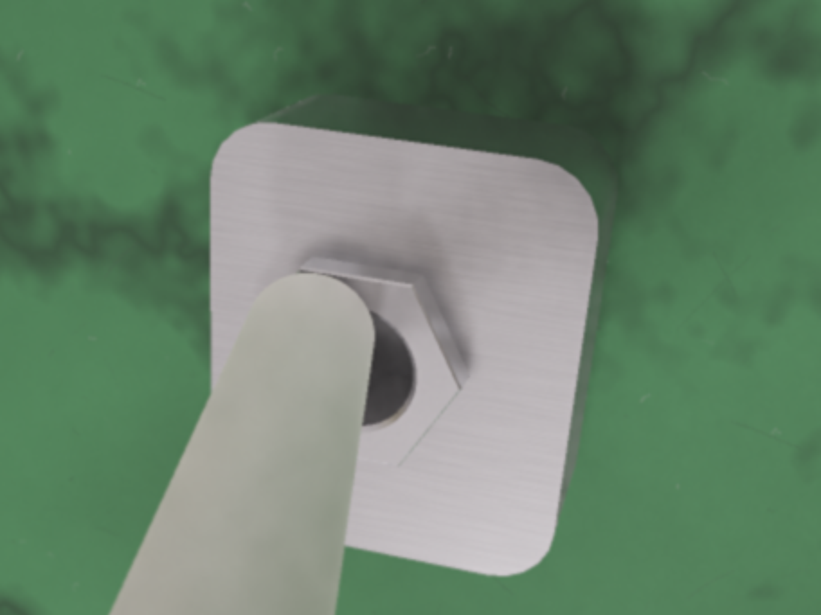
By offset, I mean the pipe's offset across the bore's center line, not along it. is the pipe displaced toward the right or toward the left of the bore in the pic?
toward the left

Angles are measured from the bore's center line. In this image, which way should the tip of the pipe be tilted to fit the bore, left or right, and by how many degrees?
Right, 13.9 degrees

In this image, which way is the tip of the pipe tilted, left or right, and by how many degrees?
Left, 13.9 degrees

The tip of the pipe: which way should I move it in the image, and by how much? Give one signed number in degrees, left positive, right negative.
-13.9°

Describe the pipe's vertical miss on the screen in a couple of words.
Too far up

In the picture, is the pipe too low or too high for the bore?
It's too high in the picture.
